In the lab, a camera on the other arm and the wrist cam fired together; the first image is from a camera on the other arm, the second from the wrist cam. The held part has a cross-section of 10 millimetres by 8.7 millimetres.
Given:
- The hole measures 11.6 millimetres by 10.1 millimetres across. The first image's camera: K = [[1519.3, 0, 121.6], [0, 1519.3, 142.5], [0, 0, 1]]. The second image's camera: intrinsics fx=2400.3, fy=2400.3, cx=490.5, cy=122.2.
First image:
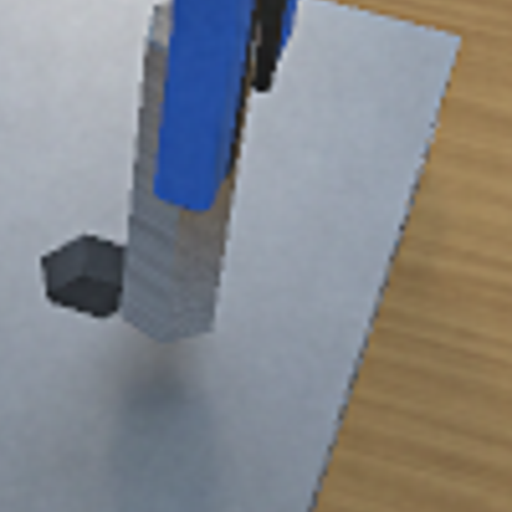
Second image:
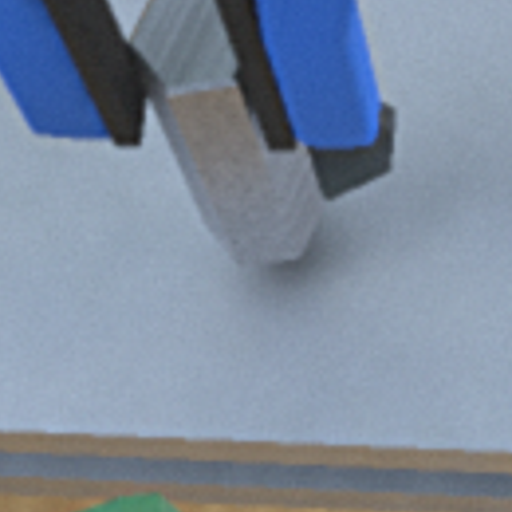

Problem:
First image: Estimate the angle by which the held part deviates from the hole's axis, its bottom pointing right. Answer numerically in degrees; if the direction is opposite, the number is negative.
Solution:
0

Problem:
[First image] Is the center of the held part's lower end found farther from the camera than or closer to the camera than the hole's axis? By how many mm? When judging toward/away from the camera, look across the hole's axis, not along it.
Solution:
closer, 6.8 mm

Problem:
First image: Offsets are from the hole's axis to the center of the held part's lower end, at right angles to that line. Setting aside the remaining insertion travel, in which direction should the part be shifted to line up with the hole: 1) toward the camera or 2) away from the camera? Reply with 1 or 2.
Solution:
2

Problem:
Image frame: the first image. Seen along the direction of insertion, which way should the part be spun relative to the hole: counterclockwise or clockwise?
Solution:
It should be spun counterclockwise.
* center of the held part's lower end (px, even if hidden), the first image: (168, 307)
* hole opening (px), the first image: (94, 275)
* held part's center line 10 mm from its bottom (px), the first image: (177, 234)
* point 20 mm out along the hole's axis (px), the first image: (105, 126)
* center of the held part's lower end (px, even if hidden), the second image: (265, 216)
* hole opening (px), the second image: (335, 138)
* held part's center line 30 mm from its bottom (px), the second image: (204, 55)
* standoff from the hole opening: 4.1 mm
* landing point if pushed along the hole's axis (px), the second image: (272, 234)
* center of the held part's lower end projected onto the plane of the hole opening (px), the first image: (164, 335)

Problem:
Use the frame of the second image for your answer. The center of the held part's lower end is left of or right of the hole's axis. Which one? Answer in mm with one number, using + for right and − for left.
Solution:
-7.6

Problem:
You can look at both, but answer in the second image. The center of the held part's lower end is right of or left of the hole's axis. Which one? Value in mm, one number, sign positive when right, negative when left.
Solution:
-7.6
